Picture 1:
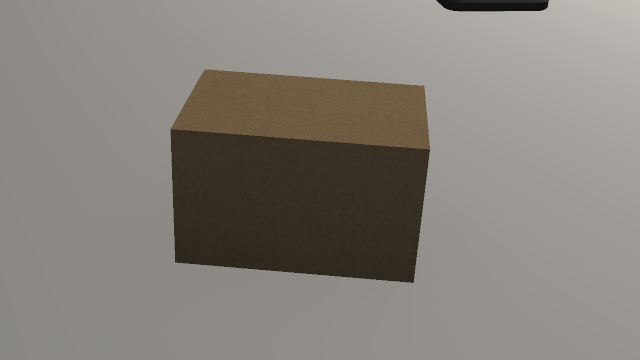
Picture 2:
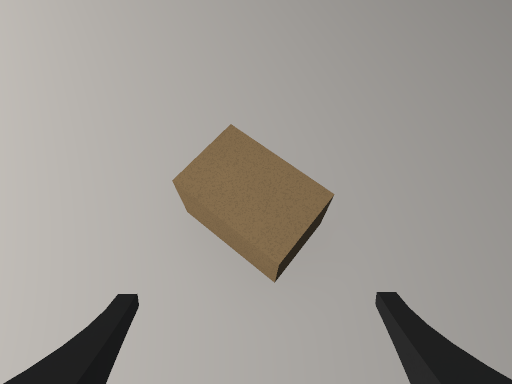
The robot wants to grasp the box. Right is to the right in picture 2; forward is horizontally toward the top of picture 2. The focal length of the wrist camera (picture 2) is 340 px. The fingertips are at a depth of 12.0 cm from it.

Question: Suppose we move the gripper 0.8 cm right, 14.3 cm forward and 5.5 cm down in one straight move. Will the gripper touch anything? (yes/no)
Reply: no

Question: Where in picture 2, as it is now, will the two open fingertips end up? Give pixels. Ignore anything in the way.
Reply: [206, 94] and [330, 93]

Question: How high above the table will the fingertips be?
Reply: 4.8 cm

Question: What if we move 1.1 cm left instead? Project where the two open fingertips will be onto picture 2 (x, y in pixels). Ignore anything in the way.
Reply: [106, 299] and [343, 297]

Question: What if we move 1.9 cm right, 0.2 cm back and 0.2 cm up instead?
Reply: [191, 303] and [434, 301]
